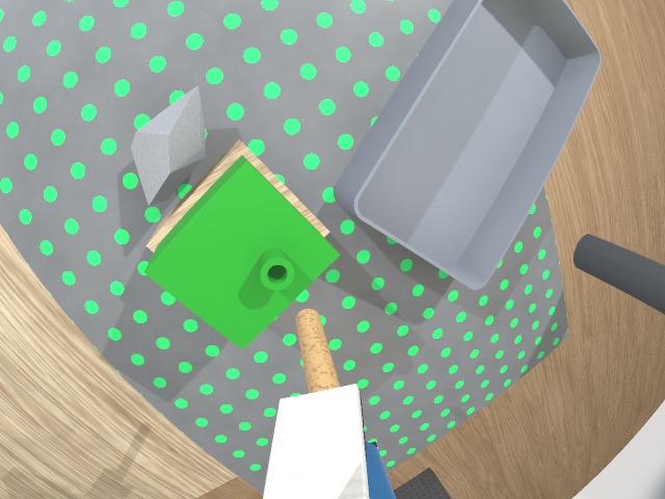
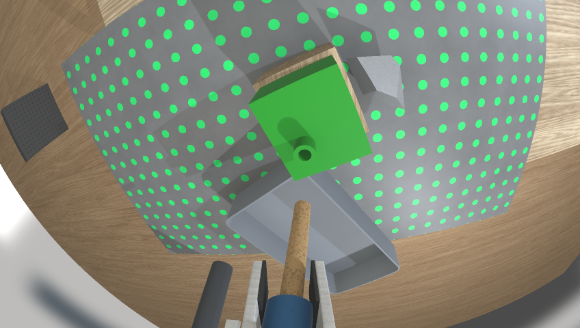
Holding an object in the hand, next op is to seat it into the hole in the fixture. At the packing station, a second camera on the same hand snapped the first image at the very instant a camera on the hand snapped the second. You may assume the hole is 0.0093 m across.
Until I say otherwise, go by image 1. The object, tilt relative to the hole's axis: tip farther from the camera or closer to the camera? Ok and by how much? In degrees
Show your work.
If it were straight, the object would be seen about 32° from end-on
It's seen about 33° from end-on
Its tail end leans 33 - 32 = 1° farther from the camera, so its tip points closer to the camera
Answer: closer, 1 deg
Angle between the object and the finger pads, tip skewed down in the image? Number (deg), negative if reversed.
-7
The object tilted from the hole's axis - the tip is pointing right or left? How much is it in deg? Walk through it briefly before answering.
Tip at (307, 319)
30 mm back along its center line: (321, 376)
If it were straight, that would be at (332, 370)
The difference has a component of 12.6 px left
At about 3.59 px/mm, that's 12.6 / 3.59 = 3.5 mm
Its tail end leans asin(3.5 / 30) = 7° that way, so its tip points right
Answer: right, 7 deg
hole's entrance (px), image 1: (277, 274)
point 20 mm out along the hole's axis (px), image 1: (284, 292)
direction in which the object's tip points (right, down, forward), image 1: [-0.18, -0.38, 0.91]
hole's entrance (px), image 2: (304, 155)
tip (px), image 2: (302, 206)
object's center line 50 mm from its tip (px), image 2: (292, 284)
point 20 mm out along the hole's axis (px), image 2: (303, 172)
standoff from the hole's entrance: 46.3 mm
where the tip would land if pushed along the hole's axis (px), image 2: (305, 160)
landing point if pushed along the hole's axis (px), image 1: (285, 270)
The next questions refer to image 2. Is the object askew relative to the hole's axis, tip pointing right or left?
right
